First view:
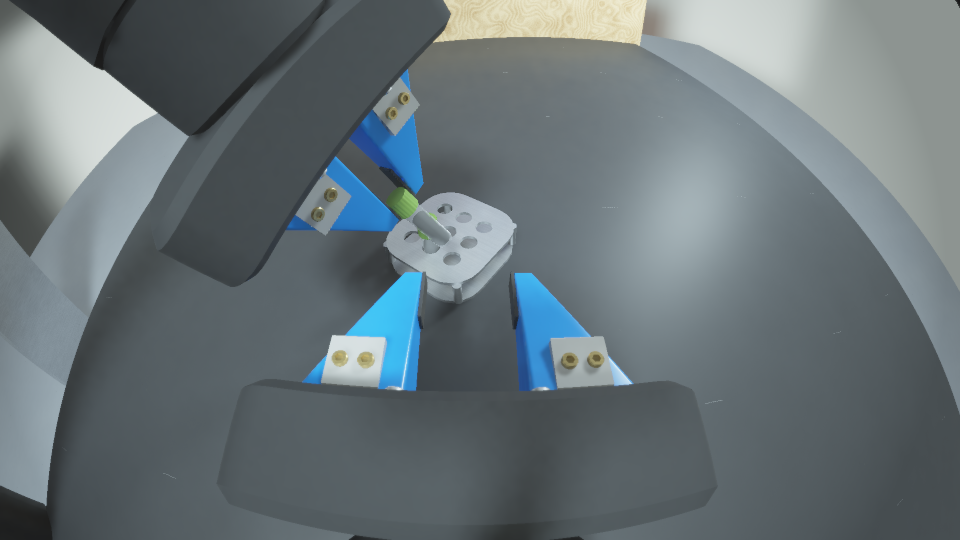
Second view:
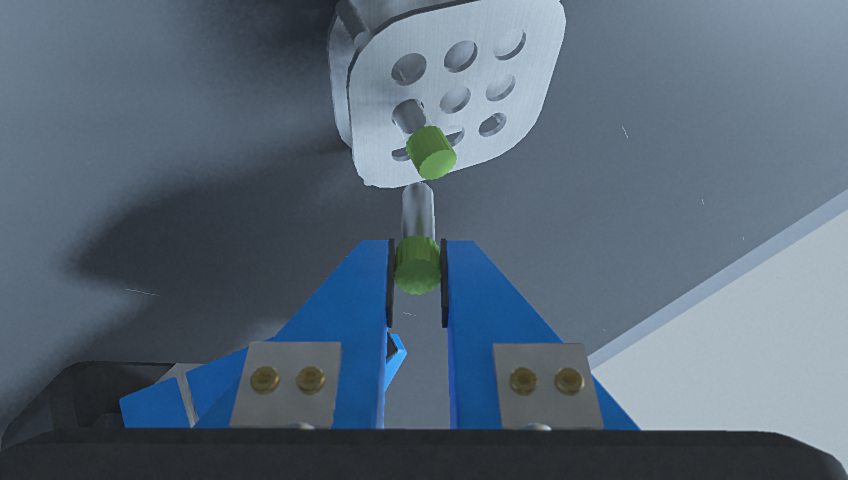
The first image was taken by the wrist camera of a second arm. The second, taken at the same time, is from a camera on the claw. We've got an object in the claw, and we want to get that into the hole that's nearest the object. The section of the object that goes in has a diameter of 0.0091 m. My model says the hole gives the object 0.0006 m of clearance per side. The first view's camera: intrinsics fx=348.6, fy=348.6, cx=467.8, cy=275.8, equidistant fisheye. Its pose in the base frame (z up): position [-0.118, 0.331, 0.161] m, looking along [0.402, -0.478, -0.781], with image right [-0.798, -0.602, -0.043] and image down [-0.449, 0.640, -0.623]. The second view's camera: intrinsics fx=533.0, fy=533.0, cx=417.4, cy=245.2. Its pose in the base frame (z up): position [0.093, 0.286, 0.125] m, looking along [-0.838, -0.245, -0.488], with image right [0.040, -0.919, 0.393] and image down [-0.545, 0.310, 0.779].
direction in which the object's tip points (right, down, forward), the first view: [0.54, 0.44, 0.72]
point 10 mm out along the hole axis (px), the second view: (419,172)
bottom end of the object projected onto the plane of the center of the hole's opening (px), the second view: (395,152)
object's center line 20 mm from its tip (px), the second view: (417,233)

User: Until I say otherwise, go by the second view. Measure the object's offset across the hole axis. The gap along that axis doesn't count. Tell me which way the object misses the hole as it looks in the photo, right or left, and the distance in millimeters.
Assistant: Left, 3.4 millimeters

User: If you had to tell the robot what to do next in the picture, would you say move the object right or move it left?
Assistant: I'd say move it right.
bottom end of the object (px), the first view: (445,240)
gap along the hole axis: 17.4 mm

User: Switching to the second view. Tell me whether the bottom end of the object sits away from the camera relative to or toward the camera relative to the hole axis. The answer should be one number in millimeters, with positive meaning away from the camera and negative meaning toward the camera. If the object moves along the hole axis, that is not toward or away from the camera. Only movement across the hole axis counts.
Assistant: -1.2
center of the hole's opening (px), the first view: (451,258)
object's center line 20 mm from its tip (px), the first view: (420,218)

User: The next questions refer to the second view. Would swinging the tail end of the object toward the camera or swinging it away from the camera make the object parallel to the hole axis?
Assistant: away

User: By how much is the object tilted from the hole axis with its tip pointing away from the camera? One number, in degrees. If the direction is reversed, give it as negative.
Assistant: 28
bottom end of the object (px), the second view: (417,193)
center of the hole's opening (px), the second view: (406,149)
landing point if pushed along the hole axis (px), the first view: (447,262)
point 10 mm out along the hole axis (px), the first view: (450,246)

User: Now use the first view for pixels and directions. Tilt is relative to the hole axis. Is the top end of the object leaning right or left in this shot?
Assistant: Left.

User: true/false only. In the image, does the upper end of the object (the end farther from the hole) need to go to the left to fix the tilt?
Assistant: false
